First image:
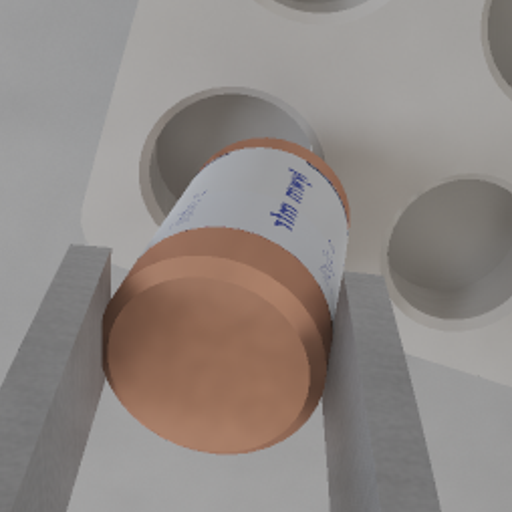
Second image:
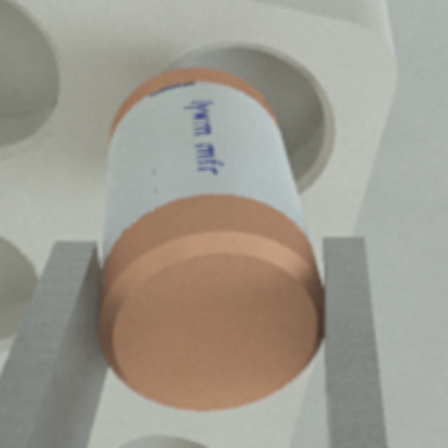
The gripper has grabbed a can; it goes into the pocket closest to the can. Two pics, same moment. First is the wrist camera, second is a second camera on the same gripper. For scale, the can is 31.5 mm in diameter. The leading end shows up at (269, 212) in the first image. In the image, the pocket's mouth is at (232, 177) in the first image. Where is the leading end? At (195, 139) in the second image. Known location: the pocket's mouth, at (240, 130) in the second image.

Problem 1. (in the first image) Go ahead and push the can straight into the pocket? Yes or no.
No. Swing the can's tail end 10.1 deg right, pivoting on its leading end. Move the can 7.2 mm left and 3.9 mm toward the camera. Then slide it straight in.
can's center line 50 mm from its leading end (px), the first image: (217, 343)
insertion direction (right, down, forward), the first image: [0.08, -0.54, 0.84]
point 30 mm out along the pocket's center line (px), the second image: (225, 212)
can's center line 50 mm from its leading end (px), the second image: (213, 304)
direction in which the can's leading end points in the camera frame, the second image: [-0.18, -0.50, 0.85]
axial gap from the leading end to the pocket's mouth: 9.4 mm
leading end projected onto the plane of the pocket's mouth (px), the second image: (201, 117)
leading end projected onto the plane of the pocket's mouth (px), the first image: (268, 194)
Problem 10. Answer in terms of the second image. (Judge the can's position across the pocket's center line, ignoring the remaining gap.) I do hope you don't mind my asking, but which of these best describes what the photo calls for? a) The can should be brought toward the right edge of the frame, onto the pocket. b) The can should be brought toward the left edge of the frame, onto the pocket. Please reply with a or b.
a
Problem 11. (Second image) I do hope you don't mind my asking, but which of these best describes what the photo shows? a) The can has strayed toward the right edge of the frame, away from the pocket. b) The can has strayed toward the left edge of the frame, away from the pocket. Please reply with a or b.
b
